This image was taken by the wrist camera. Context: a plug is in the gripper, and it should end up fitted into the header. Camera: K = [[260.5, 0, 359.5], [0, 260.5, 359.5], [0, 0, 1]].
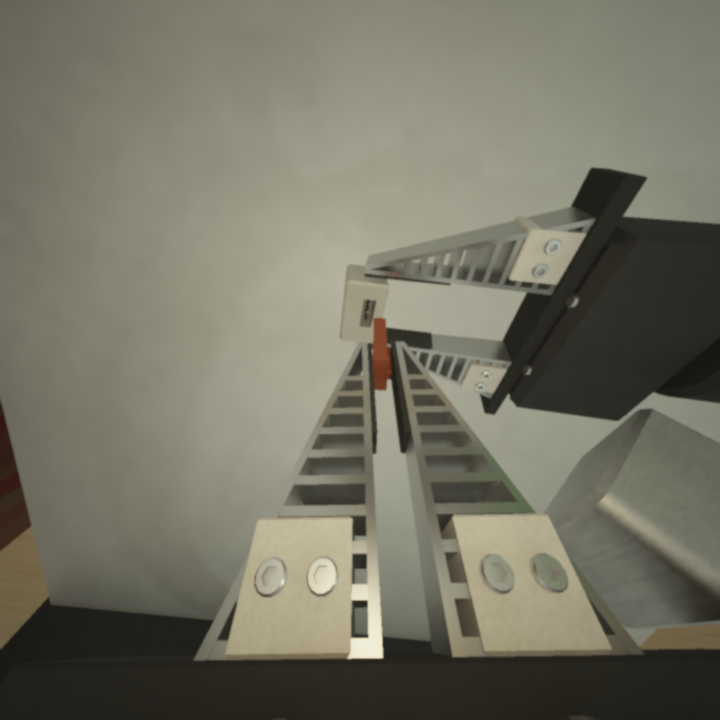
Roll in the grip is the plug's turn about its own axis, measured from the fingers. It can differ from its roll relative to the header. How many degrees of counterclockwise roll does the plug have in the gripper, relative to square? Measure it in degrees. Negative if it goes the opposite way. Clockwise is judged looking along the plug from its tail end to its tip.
0.0
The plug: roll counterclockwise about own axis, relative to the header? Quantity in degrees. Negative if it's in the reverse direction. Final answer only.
9.2
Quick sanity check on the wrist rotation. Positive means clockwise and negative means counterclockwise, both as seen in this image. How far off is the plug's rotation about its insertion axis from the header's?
-9.2°
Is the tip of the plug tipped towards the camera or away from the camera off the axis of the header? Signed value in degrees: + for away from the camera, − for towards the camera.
-0.1
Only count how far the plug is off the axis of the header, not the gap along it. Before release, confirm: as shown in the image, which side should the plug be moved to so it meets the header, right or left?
Left
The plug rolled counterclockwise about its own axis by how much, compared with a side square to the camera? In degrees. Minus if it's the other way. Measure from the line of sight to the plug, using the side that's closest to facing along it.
-2.5
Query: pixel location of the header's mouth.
[367, 314]
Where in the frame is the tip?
[379, 331]
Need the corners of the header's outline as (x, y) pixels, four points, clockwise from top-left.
[363, 299], [376, 300], [370, 327], [359, 326]
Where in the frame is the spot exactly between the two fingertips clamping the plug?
[380, 354]
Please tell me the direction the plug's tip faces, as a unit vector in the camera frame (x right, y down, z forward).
[0.04, -0.69, 0.72]
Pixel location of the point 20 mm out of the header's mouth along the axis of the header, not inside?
[369, 344]
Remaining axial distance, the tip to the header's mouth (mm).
11.5 mm
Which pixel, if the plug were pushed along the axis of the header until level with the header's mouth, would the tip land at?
[377, 315]
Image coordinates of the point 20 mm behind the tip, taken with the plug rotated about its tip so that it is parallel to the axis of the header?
[382, 367]
